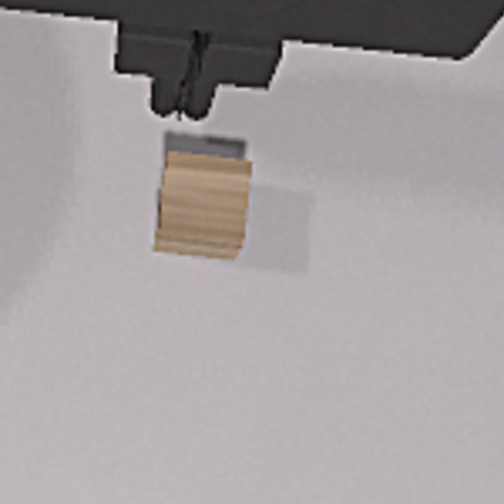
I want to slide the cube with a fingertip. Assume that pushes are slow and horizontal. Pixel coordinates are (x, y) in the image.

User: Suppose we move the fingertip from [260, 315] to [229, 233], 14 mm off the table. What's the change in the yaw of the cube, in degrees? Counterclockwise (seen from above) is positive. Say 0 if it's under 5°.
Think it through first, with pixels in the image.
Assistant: In the image, it goes mostly up.
The center of mass is at [201, 207].
The push's line passes right of the center of mass.
Pushing up, right of the center of mass, turns it counterclockwise.
Answer: 31
